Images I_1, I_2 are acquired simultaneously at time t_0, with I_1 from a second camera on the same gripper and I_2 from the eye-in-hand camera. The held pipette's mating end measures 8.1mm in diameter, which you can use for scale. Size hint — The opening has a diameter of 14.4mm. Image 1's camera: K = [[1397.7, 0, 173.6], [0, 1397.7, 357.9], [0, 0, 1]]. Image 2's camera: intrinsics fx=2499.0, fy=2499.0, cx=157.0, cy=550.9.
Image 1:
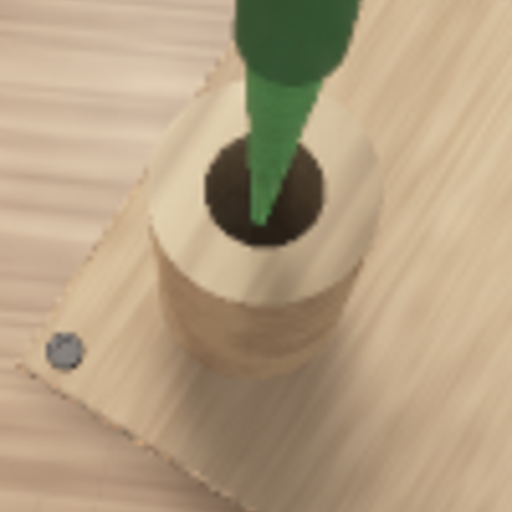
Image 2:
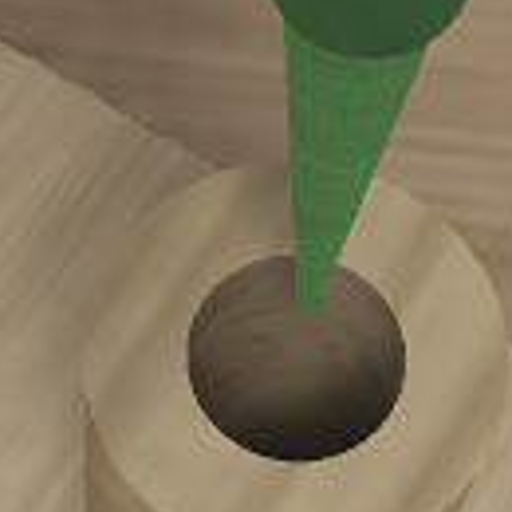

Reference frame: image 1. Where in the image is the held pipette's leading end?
(258, 218)
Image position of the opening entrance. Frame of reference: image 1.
(264, 189)
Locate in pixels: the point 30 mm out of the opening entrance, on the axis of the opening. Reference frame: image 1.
(277, 92)
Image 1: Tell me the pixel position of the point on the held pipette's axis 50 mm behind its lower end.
(295, 17)
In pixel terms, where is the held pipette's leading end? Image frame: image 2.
(308, 296)
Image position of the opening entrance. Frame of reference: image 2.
(296, 357)
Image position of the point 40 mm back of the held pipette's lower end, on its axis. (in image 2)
(356, 29)
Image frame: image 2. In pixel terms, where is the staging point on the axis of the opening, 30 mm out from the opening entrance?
(339, 165)
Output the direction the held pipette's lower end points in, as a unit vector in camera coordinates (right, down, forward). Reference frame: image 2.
[0.00, 0.23, 0.97]
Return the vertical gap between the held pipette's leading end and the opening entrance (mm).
1 mm
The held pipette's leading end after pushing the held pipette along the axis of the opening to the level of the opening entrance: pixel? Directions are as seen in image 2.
(307, 302)
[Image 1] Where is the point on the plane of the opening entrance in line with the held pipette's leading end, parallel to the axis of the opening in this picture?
(258, 221)
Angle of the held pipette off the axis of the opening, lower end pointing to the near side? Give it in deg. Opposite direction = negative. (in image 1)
2
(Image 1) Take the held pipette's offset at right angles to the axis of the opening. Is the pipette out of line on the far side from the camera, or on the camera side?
On the camera side, 4 mm.
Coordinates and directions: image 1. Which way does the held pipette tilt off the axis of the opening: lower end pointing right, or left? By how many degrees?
left, 1 degree
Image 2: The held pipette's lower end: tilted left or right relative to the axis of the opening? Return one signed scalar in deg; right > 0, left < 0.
1
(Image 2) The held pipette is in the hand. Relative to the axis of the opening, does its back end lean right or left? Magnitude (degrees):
left, 1 degree
